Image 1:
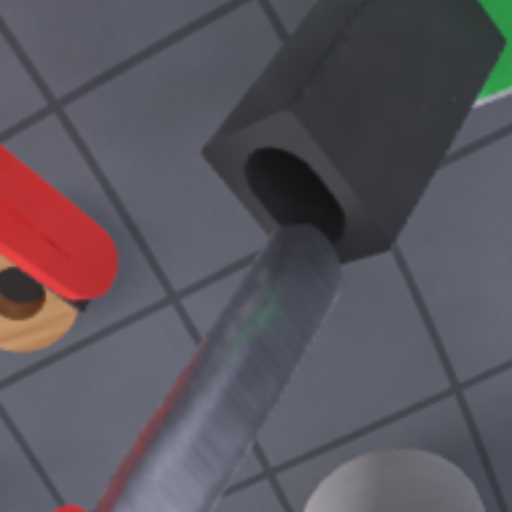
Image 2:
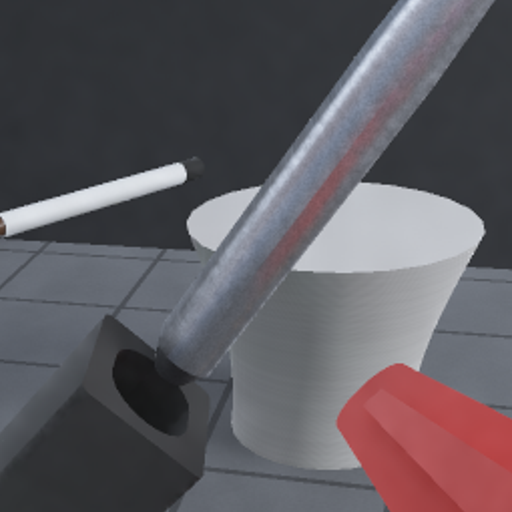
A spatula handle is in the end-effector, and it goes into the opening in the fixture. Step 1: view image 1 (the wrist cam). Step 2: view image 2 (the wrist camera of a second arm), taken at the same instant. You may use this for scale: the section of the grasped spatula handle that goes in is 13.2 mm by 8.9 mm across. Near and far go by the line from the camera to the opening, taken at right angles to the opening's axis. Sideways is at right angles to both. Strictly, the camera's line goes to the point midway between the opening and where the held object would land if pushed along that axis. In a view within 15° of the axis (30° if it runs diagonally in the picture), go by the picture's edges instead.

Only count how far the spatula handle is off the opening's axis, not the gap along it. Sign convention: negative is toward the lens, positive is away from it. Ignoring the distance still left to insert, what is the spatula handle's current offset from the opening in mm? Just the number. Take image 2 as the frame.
8.0
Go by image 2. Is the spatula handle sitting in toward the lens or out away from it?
out
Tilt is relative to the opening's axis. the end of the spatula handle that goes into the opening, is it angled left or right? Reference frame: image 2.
right
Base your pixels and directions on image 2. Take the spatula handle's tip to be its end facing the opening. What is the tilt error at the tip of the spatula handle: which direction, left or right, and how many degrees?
Right, 7°
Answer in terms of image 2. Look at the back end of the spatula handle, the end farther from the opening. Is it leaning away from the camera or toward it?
Toward it
